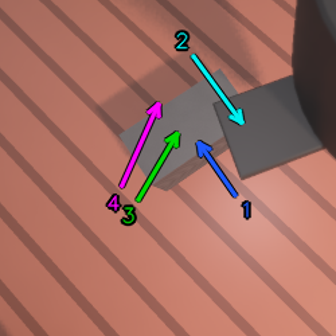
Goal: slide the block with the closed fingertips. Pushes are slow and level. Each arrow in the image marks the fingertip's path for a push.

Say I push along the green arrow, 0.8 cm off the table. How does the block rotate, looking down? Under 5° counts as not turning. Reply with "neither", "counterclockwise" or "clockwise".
clockwise

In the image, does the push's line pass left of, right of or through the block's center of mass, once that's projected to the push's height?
Left of it

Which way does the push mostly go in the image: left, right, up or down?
up

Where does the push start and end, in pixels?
From [138, 200] to [176, 134]
